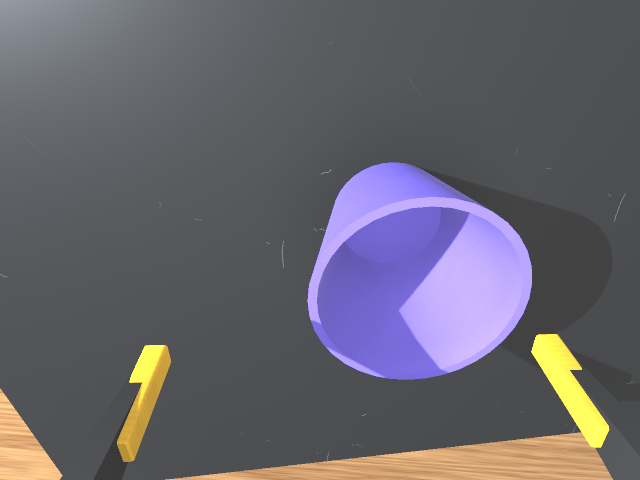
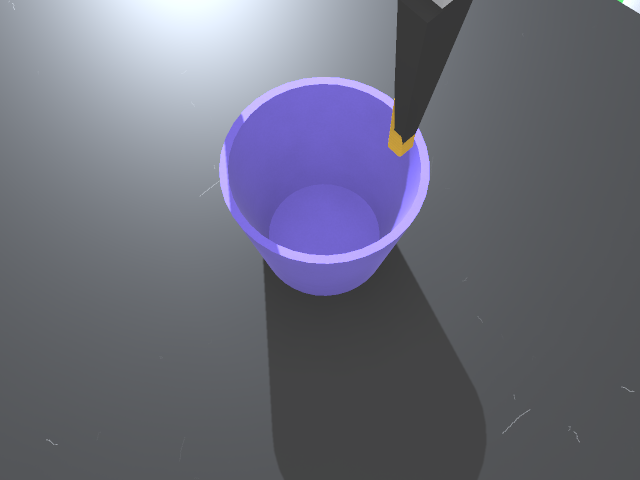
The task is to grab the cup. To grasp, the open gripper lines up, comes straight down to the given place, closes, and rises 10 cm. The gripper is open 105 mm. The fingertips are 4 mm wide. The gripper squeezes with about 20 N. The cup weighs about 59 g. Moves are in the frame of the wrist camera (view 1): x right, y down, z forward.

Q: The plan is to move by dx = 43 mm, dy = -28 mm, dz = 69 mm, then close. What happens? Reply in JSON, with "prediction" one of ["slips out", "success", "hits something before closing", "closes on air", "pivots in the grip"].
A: {"prediction": "hits something before closing"}

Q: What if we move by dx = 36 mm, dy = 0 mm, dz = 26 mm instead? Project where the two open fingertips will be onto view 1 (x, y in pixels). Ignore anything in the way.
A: (300, 333) and (600, 325)

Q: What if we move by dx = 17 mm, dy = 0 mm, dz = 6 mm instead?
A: (232, 348) and (578, 338)

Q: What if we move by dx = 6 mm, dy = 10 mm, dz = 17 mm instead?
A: (205, 371) and (525, 362)
